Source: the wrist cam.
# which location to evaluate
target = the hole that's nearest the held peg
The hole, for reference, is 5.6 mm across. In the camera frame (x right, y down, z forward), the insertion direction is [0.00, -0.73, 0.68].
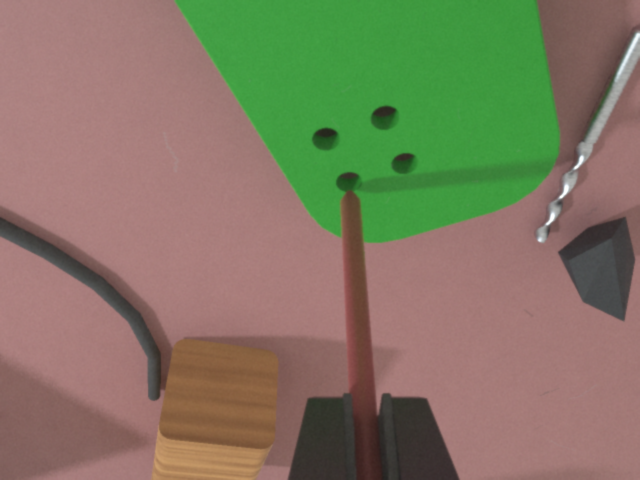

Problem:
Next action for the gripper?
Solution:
Shift the held peg 1.8 mm toward the viewer. Then push it straight in.
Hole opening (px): (349, 182)
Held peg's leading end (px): (349, 193)
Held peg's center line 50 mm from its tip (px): (363, 413)
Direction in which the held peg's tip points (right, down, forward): [0.00, -0.73, 0.68]
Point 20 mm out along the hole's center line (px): (353, 252)
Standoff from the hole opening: 1.7 mm
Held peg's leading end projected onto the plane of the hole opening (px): (349, 188)
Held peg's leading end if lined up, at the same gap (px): (349, 187)
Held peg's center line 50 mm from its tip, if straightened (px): (363, 413)
